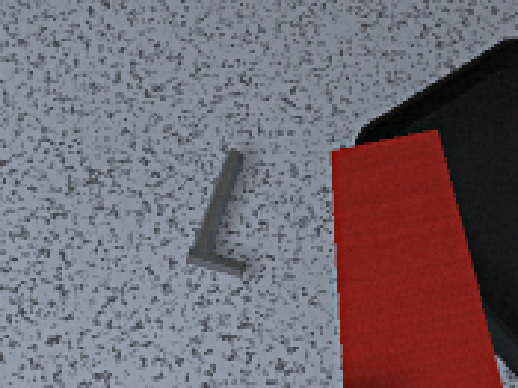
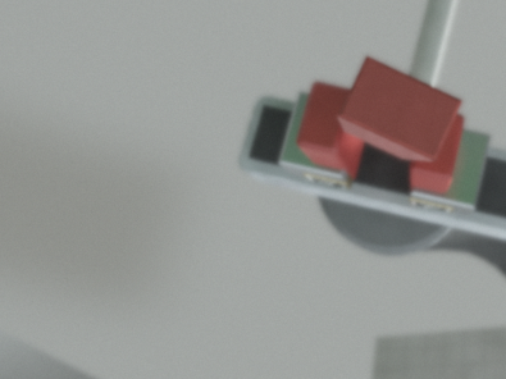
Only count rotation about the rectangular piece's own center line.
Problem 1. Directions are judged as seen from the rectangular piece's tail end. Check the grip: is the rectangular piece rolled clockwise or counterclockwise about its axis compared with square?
Counterclockwise
